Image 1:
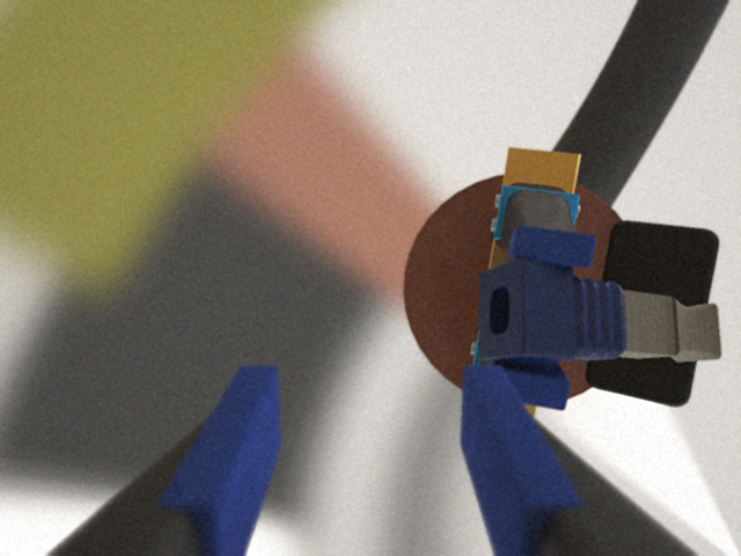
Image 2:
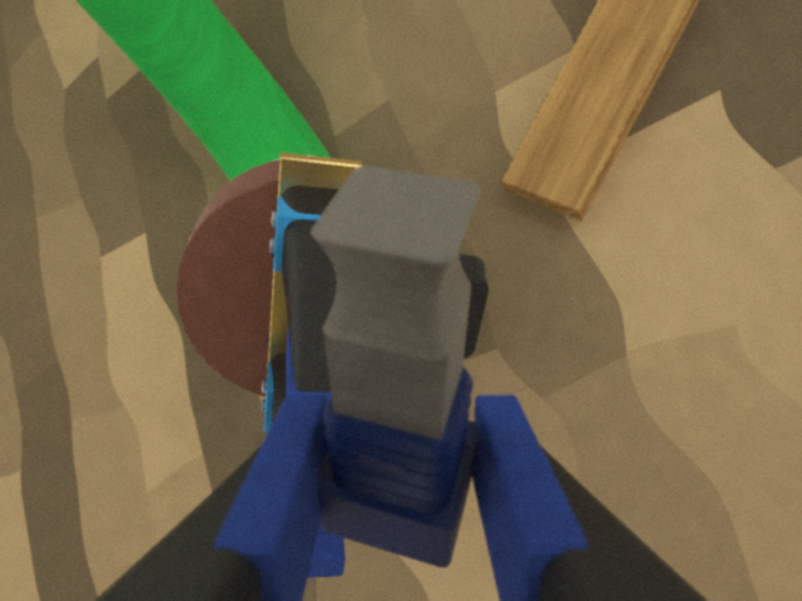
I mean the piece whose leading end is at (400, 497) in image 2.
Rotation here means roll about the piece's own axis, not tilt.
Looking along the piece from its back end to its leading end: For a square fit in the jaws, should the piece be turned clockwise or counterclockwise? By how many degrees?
Counterclockwise, 17°

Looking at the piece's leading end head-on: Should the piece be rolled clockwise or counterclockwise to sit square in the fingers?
Clockwise
